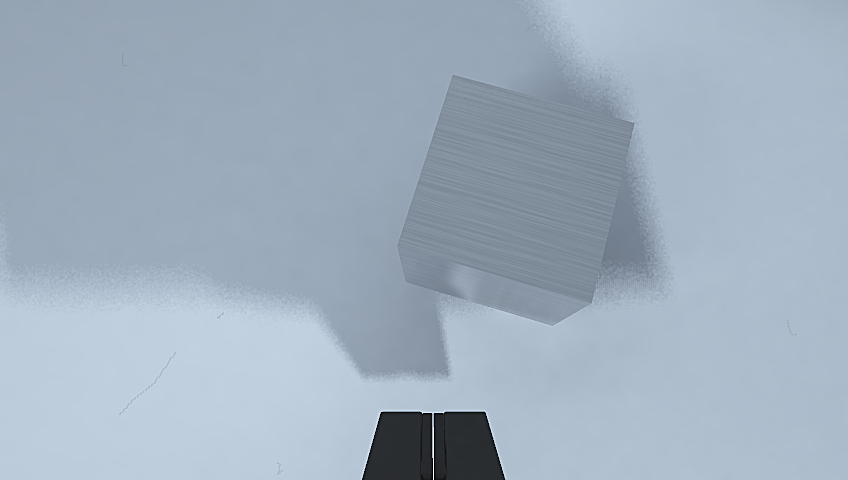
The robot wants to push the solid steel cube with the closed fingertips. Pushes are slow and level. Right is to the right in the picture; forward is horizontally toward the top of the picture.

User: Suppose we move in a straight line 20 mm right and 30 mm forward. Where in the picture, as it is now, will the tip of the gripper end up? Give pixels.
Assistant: [544, 266]

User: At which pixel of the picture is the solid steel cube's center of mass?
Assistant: [507, 211]

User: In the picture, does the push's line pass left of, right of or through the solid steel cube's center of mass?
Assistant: Right of it

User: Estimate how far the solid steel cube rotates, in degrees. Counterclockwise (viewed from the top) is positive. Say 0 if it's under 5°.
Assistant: 23
